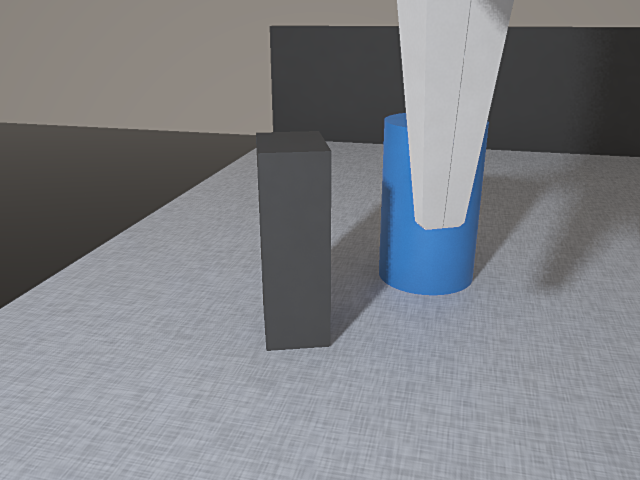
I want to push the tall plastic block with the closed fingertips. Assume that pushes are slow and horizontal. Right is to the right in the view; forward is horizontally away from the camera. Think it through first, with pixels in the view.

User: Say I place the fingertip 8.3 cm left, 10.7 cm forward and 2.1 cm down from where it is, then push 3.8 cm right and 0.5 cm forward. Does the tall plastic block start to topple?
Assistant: Center of mass: [293, 239]
Path: [224, 190] to [302, 187]
The push is 7.8 cm up, and the edge of the base is 1.6 cm past the center of mass.
Tipping takes table friction over about 0.2, and most tables have more.
Answer: Yes
